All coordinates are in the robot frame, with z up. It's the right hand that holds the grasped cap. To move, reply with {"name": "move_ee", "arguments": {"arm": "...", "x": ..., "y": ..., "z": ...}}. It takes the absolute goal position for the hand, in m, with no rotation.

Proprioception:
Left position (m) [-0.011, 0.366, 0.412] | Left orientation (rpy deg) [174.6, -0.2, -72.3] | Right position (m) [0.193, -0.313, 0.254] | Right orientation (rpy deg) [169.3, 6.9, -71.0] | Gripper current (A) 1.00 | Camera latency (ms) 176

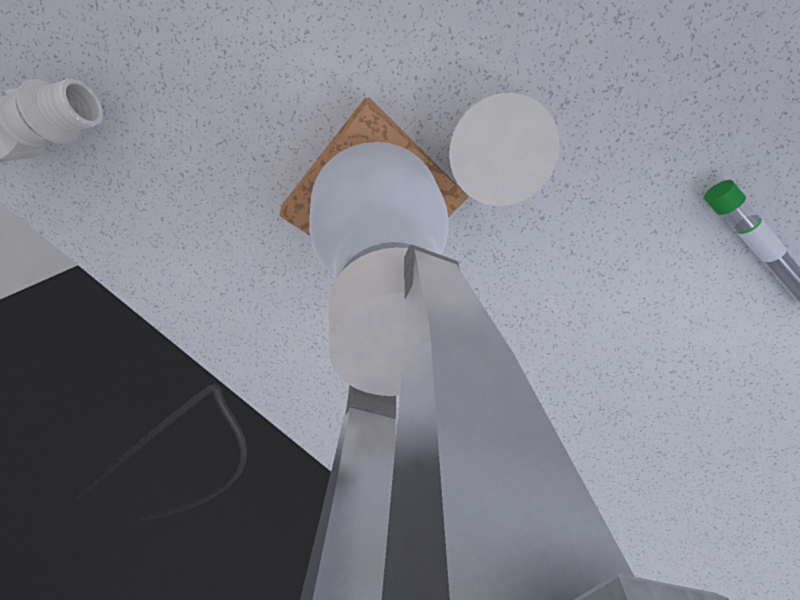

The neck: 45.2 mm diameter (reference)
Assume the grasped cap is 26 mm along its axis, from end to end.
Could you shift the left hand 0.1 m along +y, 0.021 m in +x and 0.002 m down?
{"name": "move_ee", "arguments": {"arm": "left", "x": 0.010, "y": 0.466, "z": 0.410}}
